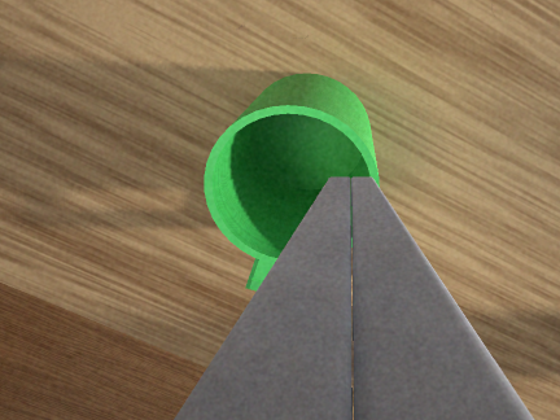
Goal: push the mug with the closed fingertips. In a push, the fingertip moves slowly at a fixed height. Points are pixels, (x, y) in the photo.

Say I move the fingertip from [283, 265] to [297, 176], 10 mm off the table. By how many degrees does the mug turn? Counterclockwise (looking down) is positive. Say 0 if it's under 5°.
0
